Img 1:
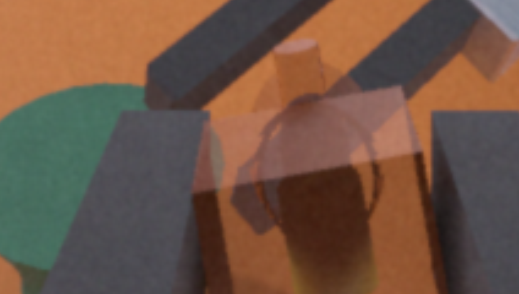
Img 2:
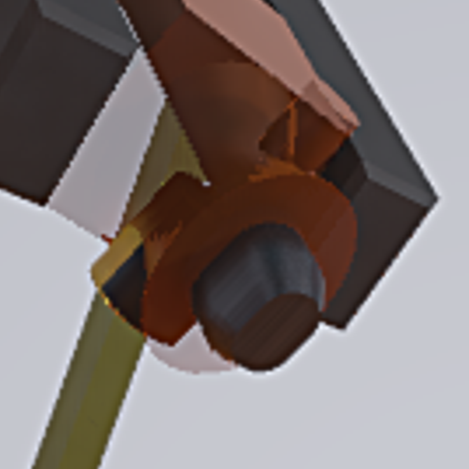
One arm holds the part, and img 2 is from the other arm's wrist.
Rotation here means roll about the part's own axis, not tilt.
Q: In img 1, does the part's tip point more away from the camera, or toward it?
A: Away
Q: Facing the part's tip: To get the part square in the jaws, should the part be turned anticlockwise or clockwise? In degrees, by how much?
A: 10° anticlockwise
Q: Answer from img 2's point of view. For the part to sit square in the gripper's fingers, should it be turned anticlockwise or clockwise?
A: Anticlockwise
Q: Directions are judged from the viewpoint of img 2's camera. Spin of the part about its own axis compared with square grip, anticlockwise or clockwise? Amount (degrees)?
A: 10° clockwise
